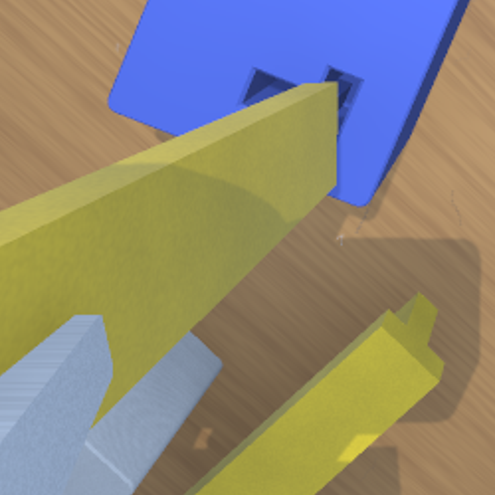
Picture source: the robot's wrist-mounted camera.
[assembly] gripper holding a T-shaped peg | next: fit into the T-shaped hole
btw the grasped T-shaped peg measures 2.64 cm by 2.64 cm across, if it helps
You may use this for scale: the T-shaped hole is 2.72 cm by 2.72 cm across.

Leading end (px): (284, 135)
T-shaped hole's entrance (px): (294, 107)
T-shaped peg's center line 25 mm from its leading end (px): (240, 161)
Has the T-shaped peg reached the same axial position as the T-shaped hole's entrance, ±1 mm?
No
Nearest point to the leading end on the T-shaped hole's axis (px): (275, 122)
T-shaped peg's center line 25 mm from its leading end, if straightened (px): (234, 179)
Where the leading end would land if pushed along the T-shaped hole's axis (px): (302, 118)
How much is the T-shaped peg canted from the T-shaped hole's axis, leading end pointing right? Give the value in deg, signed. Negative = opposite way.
-3
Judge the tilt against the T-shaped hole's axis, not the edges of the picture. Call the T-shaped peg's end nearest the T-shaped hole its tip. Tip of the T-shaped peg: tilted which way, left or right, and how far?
3° to the left
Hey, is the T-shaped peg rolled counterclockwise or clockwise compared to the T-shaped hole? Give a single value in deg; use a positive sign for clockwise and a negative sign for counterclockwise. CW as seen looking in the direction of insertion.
-24
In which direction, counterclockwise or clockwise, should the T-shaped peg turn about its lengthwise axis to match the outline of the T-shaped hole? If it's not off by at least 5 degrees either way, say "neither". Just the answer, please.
Clockwise
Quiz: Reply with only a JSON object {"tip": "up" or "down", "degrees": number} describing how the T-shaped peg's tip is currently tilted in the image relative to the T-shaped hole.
{"tip": "down", "degrees": 9}
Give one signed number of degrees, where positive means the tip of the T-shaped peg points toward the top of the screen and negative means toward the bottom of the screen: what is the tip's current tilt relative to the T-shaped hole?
-9
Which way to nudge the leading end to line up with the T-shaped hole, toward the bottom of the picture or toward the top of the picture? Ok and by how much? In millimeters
Up, 3.4 mm
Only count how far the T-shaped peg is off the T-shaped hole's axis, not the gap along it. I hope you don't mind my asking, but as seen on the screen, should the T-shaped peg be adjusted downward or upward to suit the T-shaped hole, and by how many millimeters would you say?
Upward, 3.4 mm
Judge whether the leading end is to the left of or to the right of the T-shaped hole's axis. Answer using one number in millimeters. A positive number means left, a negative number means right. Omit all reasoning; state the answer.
-2.1
